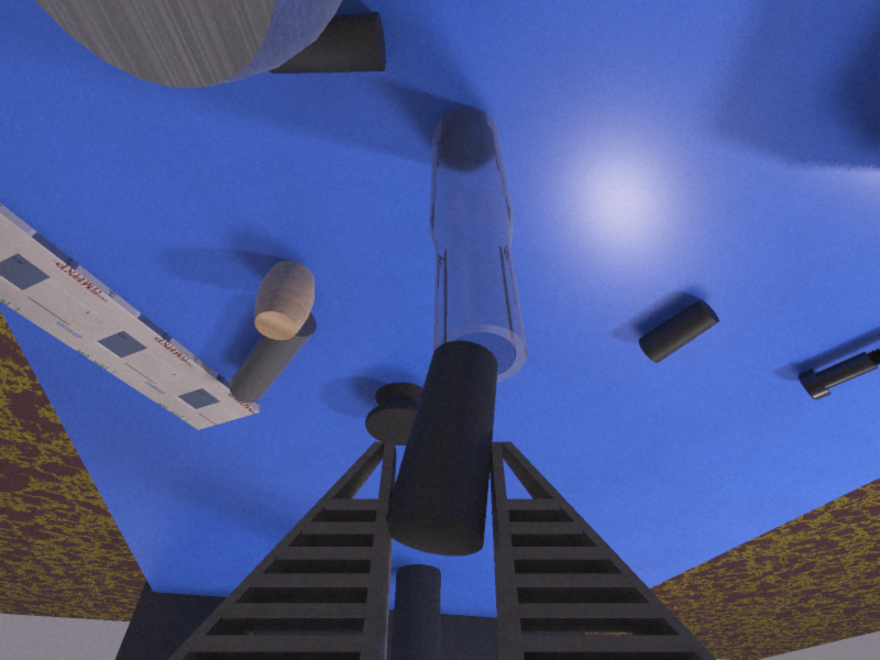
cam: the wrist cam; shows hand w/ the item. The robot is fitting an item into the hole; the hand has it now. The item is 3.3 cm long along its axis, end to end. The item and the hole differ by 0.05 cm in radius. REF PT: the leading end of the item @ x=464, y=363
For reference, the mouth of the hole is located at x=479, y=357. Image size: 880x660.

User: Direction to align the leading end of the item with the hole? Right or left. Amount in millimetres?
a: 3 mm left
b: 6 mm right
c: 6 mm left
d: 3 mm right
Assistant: d
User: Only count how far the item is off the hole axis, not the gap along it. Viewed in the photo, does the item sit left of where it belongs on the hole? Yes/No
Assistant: Yes
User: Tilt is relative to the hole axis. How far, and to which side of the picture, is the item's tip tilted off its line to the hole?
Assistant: 10° to the right
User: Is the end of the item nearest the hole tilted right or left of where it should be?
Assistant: right
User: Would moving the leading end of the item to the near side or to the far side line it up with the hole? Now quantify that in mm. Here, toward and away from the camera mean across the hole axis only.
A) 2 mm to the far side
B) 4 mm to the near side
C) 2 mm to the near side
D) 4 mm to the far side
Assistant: D
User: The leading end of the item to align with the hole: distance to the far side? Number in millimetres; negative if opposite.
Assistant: 4
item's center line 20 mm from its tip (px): x=447, y=456
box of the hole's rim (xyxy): [443, 332, 515, 379]
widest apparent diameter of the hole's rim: 72 px
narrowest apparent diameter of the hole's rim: 47 px
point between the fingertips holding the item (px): x=442, y=447
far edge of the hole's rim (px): x=480, y=379
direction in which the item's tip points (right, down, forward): [0.17, -0.71, 0.68]
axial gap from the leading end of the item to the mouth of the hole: 5 mm
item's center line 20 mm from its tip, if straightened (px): x=468, y=458
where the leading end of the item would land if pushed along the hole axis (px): x=464, y=344
